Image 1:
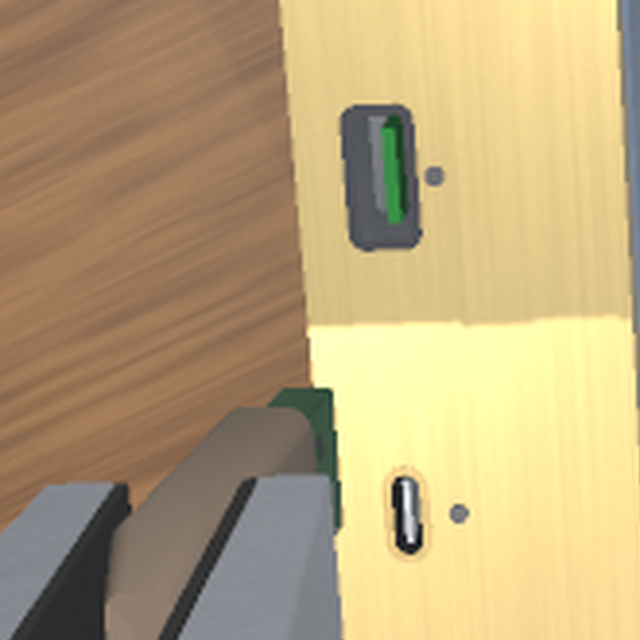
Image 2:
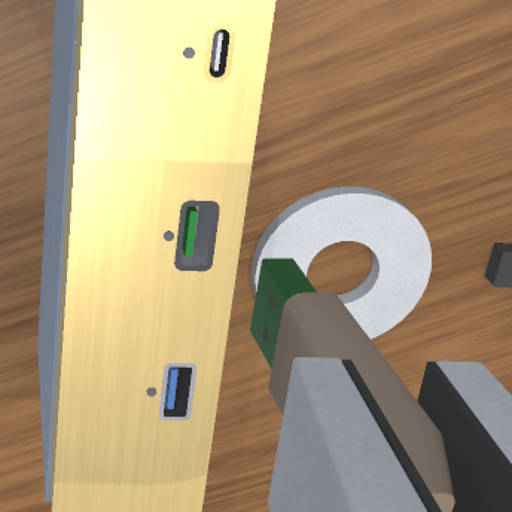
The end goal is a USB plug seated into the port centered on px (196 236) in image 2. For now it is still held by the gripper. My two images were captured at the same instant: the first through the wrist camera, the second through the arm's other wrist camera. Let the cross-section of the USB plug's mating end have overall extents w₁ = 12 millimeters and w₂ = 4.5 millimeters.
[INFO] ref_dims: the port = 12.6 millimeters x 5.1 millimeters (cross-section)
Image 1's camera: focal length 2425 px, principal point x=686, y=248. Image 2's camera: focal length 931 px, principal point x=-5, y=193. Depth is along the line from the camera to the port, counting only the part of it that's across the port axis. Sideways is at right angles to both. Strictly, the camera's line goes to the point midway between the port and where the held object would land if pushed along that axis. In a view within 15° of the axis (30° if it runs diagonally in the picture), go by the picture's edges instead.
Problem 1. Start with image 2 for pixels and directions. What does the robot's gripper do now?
Swing the USB plug's back end 3° to the left and 4° nearer to the camera, pivoting on its tip. Move the USB plug 6.7 mm to the left and 11.1 mm further from the camera. Then slide it straight in.

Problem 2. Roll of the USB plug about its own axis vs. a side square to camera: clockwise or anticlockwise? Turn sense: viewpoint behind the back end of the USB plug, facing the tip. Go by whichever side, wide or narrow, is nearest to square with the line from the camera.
clockwise
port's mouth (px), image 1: x=380, y=178
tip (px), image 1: x=312, y=457
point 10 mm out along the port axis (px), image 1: x=366, y=202
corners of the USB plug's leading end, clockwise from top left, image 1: x=280, y=387, x=333, y=387, x=344, y=526, x=291, y=526
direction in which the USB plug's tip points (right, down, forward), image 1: [0.10, -0.23, 0.97]
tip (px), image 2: x=270, y=294
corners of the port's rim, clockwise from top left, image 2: x=187, y=205, x=214, y=206, x=206, y=266, x=180, y=265
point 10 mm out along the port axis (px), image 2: x=207, y=260
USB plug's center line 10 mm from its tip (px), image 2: x=296, y=335
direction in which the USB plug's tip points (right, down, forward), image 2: [-0.07, -0.43, 0.90]
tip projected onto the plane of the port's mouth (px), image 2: x=208, y=173
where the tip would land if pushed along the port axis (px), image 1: x=384, y=304
